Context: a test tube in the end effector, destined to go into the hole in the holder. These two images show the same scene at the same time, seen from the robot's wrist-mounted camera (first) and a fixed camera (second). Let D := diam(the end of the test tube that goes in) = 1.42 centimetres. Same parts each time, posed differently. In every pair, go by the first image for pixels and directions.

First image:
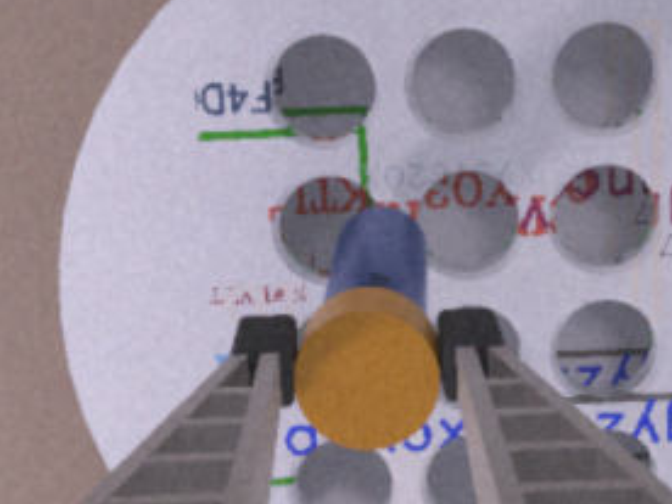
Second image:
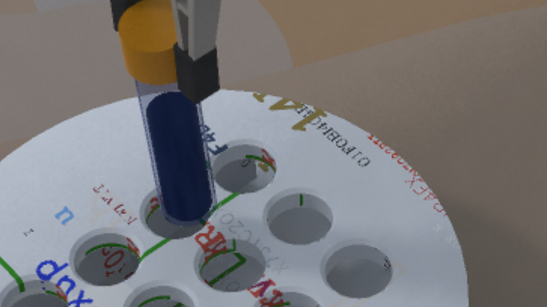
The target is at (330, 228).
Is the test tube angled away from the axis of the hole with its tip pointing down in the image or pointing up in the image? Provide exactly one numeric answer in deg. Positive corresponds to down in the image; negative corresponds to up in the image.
-2
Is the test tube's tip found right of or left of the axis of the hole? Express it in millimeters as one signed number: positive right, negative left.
8.5
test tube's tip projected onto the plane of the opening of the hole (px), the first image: (382, 236)
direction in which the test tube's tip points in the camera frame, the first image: [0.03, -0.31, 0.95]
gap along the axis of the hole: 10.7 mm

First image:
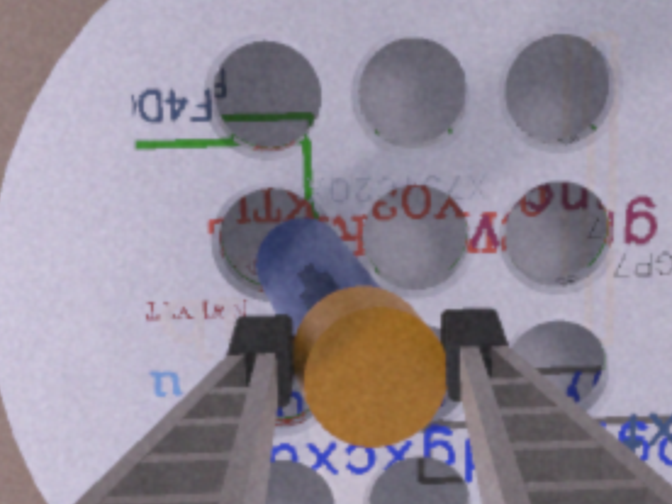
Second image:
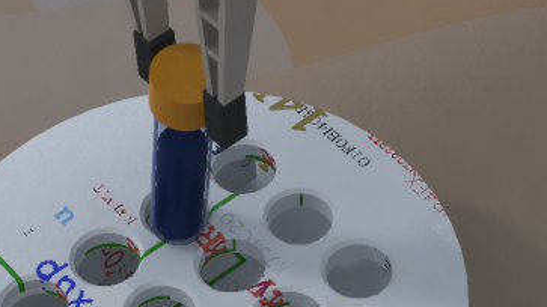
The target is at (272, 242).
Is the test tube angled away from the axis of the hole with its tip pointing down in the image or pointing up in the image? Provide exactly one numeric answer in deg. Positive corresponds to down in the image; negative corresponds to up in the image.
0
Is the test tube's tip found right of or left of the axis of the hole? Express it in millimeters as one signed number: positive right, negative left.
4.4
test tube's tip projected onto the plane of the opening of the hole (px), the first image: (301, 260)
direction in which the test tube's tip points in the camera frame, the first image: [-0.19, -0.27, 0.94]
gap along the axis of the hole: 1.2 mm

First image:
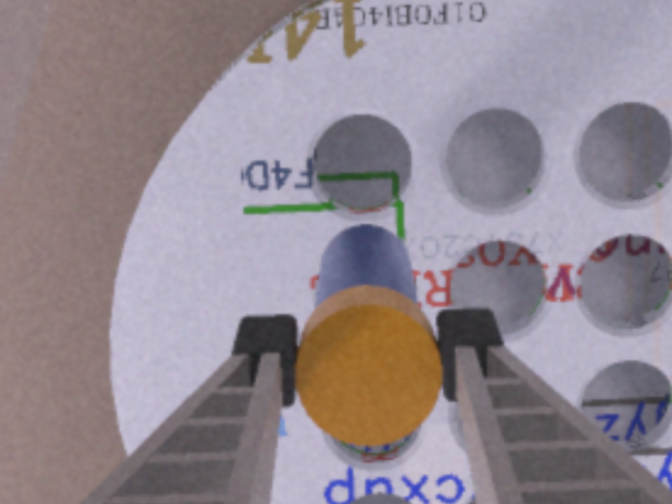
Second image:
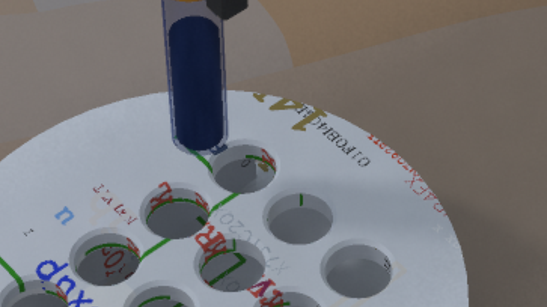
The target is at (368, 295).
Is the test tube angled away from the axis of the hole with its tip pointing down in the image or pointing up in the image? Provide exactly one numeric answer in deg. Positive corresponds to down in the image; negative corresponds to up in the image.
2
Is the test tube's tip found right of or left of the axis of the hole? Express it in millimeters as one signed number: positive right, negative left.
-0.6
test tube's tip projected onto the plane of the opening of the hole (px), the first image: (364, 240)
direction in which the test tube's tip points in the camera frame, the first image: [-0.02, -0.26, 0.97]
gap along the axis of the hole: 21.0 mm
